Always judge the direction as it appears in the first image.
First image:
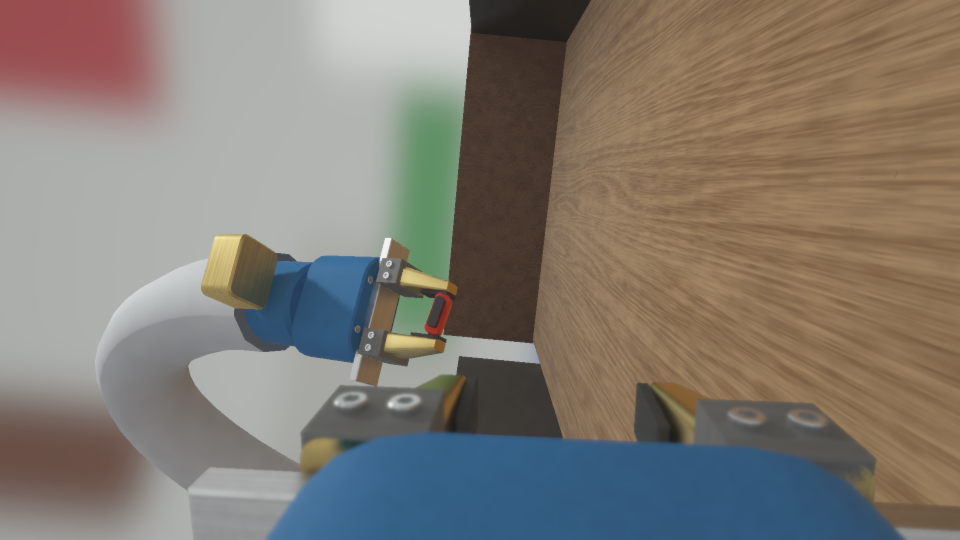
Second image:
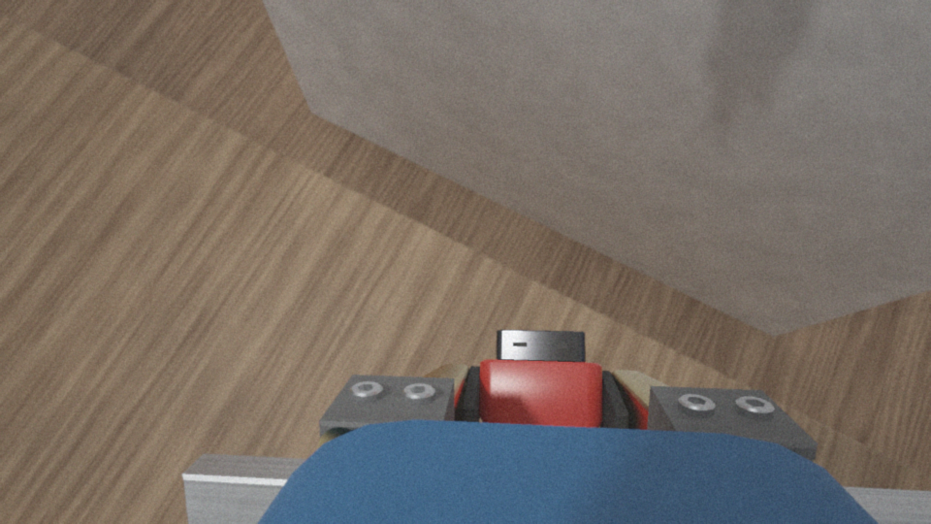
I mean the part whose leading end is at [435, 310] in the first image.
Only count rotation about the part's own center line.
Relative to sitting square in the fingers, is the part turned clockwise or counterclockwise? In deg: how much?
clockwise, 7.2°
